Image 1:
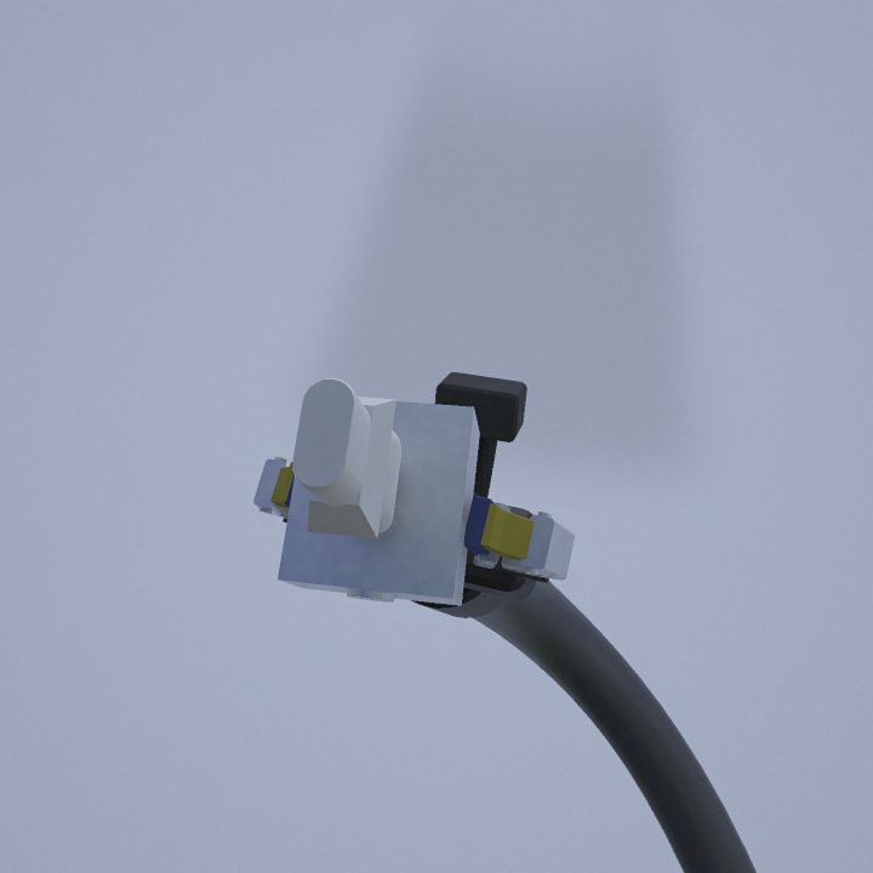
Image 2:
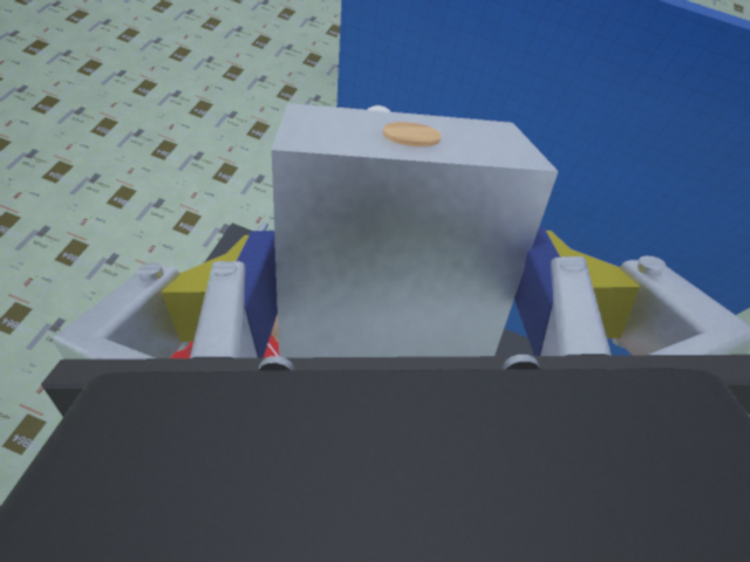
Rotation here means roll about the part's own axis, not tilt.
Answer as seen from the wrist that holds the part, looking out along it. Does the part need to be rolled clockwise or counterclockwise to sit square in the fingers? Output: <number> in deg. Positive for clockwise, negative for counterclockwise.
-8
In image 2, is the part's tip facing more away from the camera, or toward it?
away
